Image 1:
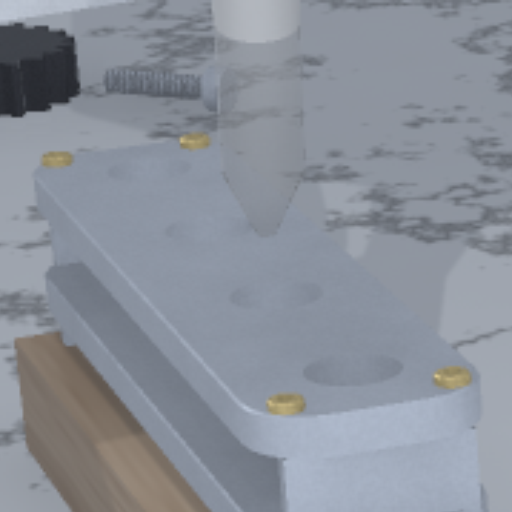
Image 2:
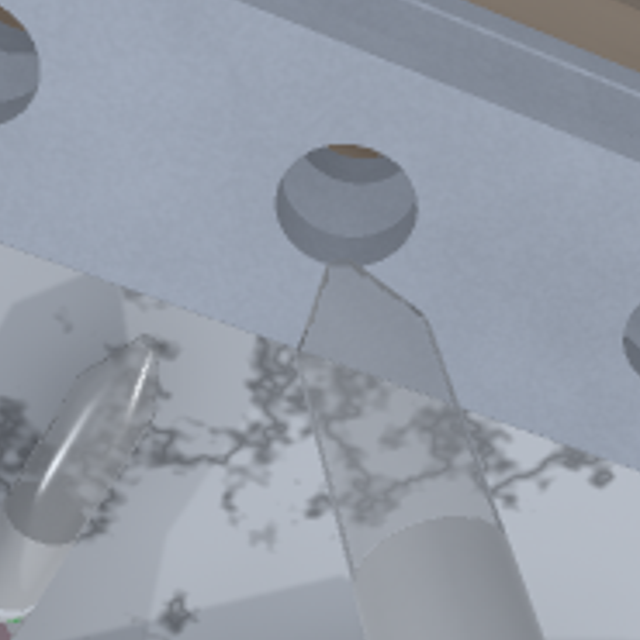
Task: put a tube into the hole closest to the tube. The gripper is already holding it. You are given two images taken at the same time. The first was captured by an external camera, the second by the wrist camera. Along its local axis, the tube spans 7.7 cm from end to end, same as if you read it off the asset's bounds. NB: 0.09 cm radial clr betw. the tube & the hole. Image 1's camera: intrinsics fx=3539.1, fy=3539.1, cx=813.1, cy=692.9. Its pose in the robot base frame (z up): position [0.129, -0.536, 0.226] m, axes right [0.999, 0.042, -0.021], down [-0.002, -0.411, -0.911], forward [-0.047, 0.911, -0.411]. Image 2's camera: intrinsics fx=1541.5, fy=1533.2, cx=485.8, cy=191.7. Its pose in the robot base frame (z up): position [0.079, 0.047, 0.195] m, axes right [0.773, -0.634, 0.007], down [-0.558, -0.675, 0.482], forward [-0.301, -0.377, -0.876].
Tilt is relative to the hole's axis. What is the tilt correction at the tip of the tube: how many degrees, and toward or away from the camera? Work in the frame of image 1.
17.7° toward the camera
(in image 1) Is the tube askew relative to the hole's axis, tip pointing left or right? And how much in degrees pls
2.1° left
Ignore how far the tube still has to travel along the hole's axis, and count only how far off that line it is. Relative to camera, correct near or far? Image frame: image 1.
Far
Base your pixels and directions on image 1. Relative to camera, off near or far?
Near
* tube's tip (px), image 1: (266, 231)
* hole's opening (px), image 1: (276, 295)
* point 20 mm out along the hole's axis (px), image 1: (266, 171)
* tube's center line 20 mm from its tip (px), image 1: (261, 122)
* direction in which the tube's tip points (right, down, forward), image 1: [-0.07, 0.75, 0.66]
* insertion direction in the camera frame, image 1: [0.02, 0.91, 0.41]
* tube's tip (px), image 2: (340, 270)
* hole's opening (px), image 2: (346, 207)
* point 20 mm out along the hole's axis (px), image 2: (330, 312)
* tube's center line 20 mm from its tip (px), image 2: (384, 413)
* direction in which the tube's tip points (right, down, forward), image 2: [-0.27, -0.60, 0.75]
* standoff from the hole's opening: 11 mm
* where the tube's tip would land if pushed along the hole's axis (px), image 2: (348, 216)
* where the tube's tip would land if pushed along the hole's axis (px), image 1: (271, 296)
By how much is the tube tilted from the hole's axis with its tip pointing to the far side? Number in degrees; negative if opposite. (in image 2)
-7.0
